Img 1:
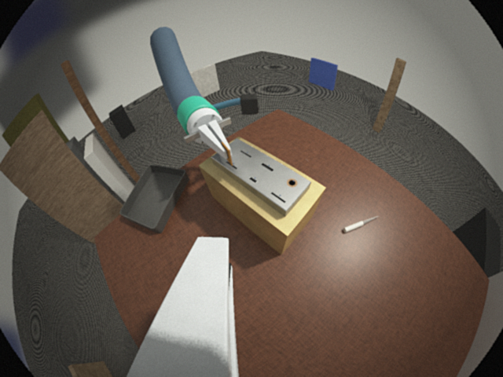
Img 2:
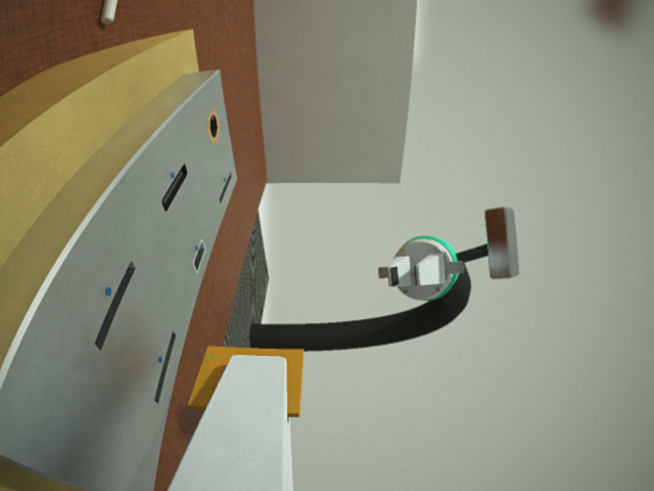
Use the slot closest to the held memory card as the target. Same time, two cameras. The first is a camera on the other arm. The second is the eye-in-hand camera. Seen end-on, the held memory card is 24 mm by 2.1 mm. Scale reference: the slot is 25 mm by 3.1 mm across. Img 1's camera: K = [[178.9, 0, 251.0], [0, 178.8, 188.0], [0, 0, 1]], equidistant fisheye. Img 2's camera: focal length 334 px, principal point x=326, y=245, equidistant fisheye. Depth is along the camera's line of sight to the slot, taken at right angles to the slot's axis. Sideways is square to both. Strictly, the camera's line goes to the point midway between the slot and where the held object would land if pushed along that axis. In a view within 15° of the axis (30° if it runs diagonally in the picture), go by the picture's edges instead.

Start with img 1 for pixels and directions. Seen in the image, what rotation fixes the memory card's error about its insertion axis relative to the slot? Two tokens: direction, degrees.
anticlockwise 15
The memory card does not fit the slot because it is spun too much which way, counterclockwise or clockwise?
clockwise
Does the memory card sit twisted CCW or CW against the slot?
It sits twisted 15° CW.
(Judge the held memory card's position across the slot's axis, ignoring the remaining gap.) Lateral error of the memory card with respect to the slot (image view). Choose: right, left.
Left
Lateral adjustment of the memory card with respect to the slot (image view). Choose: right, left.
Right
